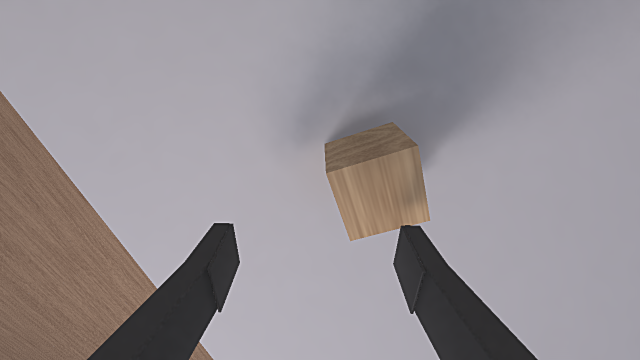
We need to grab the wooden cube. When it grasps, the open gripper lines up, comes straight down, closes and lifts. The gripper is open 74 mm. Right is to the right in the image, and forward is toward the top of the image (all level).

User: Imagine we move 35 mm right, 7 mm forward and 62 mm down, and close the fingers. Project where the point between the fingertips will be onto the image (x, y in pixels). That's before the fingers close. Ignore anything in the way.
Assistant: (370, 173)

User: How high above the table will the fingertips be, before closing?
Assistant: 24 mm

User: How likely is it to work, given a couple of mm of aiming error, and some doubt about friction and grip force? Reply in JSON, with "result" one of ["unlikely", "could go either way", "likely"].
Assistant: {"result": "likely"}

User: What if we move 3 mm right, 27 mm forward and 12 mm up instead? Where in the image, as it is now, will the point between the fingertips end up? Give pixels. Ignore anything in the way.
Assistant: (324, 211)

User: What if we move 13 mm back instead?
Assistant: (317, 264)
